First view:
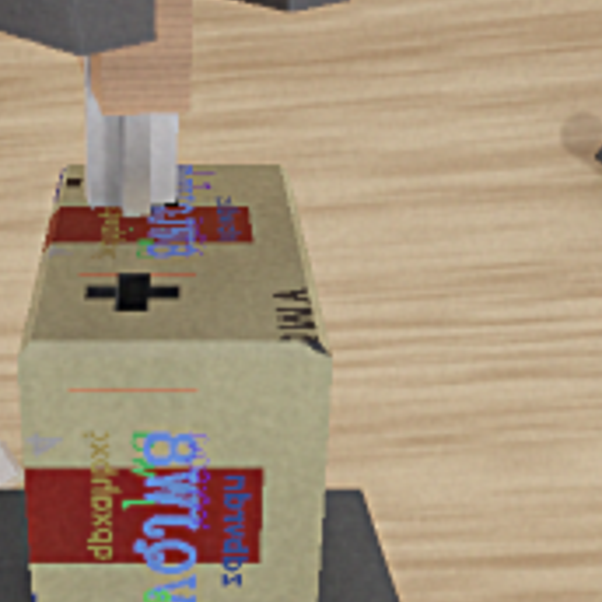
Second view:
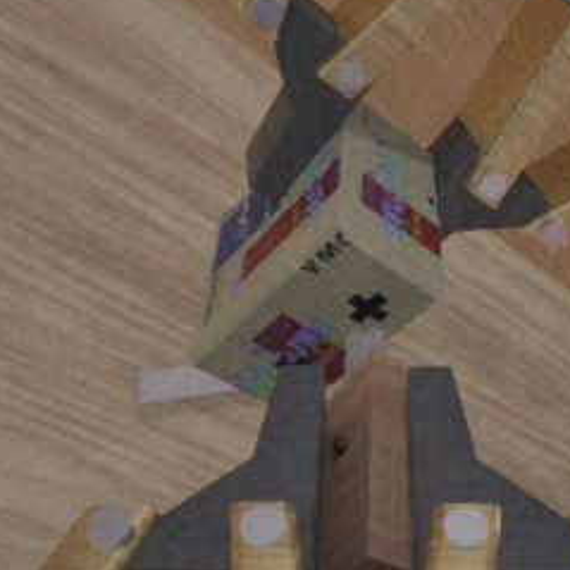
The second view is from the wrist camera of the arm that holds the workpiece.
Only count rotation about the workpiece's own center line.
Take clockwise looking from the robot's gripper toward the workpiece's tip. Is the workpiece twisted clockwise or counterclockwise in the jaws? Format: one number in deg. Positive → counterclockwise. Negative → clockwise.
-30
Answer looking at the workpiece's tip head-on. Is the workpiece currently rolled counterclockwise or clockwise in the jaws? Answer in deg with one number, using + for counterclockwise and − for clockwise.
30
